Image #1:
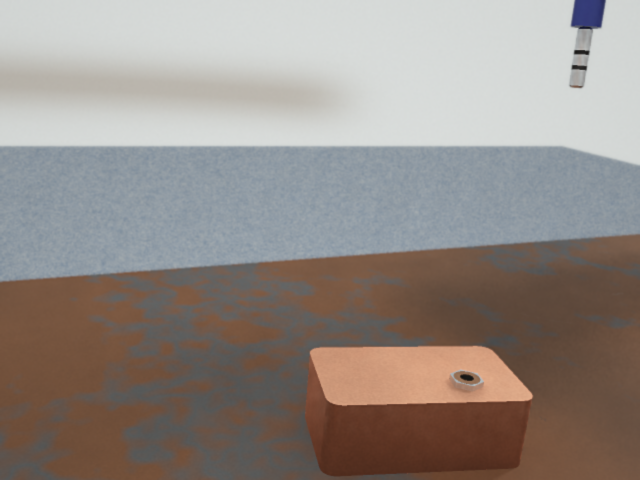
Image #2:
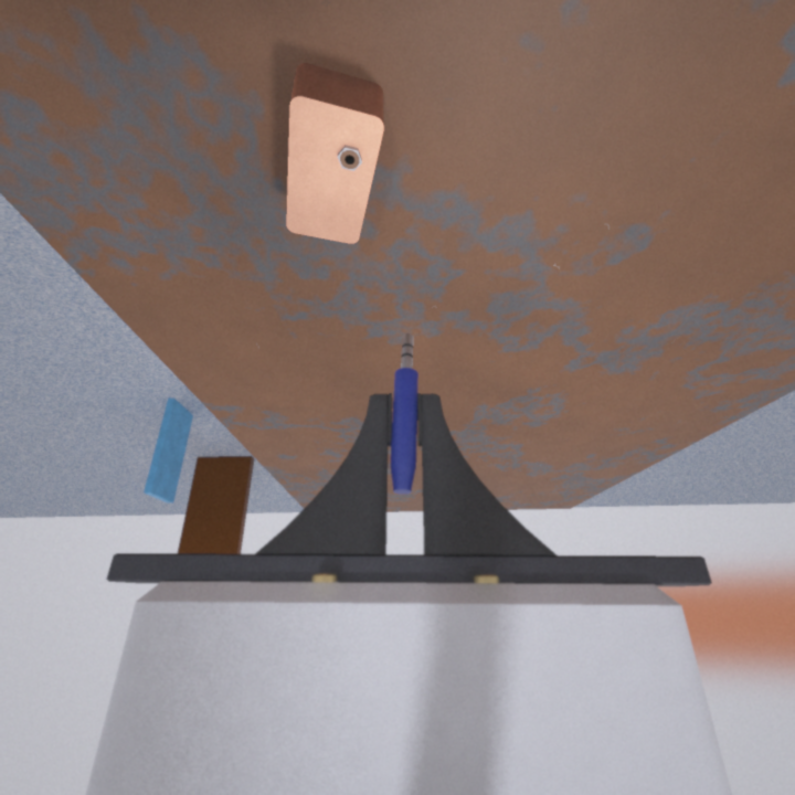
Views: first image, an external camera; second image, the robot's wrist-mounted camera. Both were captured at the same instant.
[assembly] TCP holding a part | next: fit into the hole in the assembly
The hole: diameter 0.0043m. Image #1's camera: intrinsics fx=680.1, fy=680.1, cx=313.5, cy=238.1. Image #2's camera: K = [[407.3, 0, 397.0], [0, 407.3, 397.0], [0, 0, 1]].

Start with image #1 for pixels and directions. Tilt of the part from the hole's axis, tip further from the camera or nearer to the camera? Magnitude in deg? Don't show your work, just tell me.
4° nearer
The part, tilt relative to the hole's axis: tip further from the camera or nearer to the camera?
nearer
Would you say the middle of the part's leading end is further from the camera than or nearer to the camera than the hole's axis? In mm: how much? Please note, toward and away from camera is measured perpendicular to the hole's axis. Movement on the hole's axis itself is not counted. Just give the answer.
15 mm nearer
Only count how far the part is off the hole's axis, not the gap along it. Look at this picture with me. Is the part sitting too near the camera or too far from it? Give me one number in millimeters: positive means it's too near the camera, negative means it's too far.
+15 mm
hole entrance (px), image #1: [466, 377]
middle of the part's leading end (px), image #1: [575, 87]
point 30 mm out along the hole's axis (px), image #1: [481, 285]
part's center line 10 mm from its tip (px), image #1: [582, 44]
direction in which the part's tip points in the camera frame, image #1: [-0.08, 0.97, 0.23]
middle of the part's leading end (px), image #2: [407, 335]
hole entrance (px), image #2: [349, 159]
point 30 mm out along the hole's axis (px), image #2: [347, 209]
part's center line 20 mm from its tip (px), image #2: [405, 391]
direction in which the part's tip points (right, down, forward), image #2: [0.04, -0.88, 0.48]
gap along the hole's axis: 89 mm
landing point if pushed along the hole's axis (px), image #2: [401, 156]
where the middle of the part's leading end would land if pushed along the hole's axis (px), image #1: [516, 412]
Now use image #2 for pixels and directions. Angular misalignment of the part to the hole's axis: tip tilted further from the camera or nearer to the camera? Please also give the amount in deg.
2° further
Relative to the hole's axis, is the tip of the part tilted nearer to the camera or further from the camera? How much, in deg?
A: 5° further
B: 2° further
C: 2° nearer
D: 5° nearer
B
